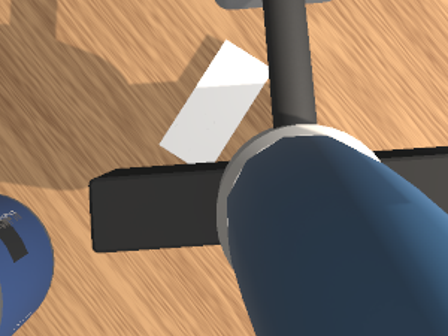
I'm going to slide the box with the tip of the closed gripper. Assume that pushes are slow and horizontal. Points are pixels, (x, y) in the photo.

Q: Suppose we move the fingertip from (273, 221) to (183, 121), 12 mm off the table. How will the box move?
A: It slides, and turns clockwise by about 50° (seen from above).
